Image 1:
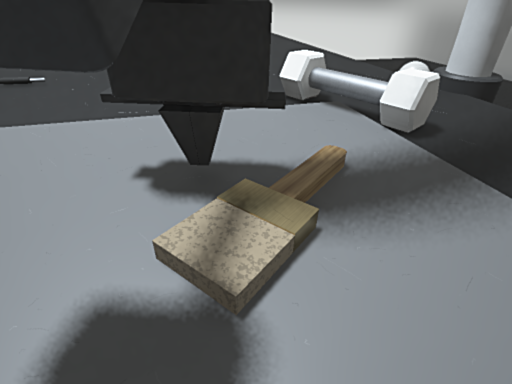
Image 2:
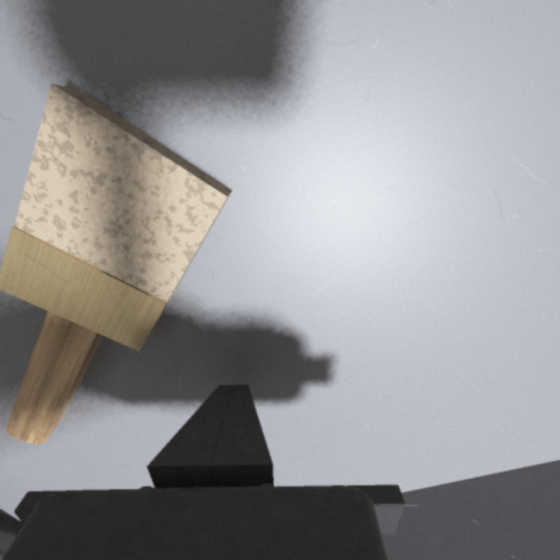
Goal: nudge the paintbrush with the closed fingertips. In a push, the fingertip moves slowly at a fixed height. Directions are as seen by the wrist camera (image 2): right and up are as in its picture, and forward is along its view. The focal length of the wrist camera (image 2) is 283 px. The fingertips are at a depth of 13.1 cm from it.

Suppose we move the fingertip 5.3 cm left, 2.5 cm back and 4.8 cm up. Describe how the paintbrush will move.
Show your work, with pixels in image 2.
The push goes from (234, 392) to (83, 291).
In image 2, it goes mostly left.
The center of mass is at (89, 296).
The push's line passes through the center of mass.
Pushing left, through the center of mass, slides it with almost no turn.
Answer: It slides along with almost no turn.
